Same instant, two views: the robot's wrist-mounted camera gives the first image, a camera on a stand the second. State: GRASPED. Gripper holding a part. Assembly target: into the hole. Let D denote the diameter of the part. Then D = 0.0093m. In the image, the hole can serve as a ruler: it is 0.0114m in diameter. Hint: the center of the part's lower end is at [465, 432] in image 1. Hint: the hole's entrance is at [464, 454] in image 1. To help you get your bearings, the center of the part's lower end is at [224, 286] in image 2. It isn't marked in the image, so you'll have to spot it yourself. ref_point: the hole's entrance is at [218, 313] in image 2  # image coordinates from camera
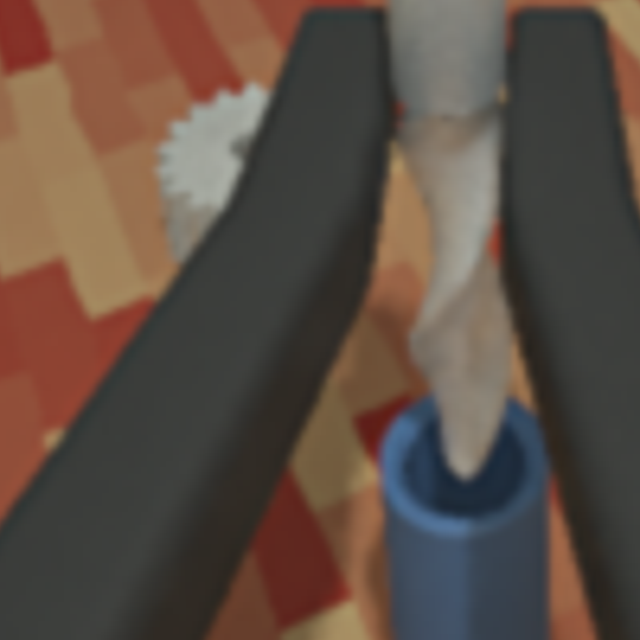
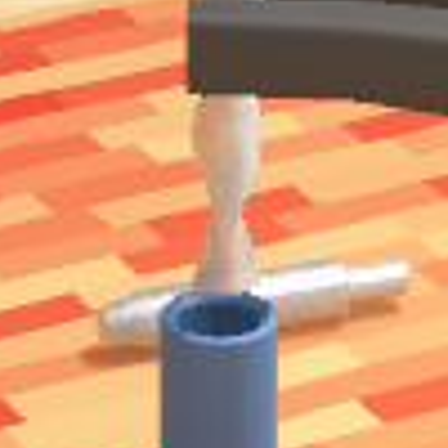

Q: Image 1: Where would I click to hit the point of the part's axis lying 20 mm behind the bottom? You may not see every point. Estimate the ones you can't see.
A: [458, 272]
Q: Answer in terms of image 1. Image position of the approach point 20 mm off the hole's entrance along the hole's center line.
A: [457, 298]
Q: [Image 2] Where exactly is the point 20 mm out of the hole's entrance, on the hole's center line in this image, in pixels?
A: [219, 178]
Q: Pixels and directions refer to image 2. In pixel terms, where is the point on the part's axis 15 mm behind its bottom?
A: [225, 185]
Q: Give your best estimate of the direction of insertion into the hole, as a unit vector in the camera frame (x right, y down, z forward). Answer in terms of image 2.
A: [-0.05, 0.90, 0.44]
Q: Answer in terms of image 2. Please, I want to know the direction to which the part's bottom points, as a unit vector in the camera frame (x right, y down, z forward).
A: [-0.05, 0.90, 0.44]
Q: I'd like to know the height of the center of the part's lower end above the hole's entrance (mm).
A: 4
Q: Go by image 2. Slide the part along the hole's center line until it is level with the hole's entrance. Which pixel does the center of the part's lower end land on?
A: [224, 313]
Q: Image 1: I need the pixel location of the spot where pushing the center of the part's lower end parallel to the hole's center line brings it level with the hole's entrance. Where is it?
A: [466, 461]
